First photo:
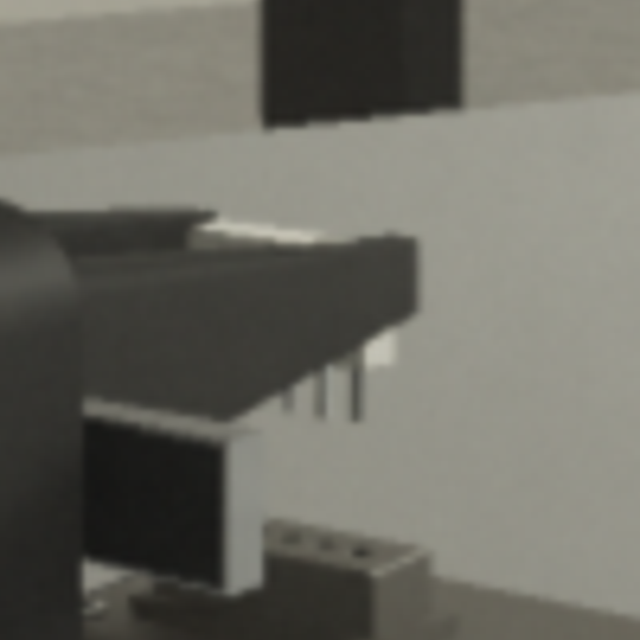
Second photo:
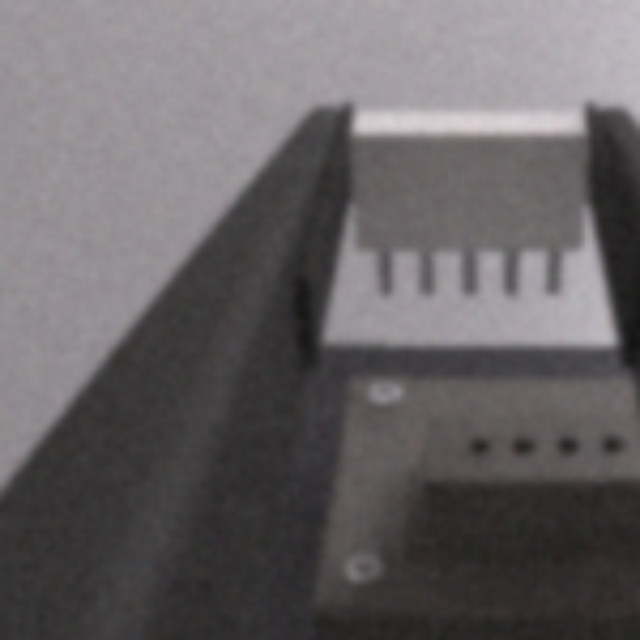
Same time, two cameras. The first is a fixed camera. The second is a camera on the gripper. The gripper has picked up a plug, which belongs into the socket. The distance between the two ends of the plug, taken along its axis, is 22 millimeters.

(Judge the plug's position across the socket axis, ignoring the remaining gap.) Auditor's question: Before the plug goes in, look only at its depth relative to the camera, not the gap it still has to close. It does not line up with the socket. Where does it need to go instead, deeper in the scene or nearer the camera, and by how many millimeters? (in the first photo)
Nearer the camera, 19.9 mm
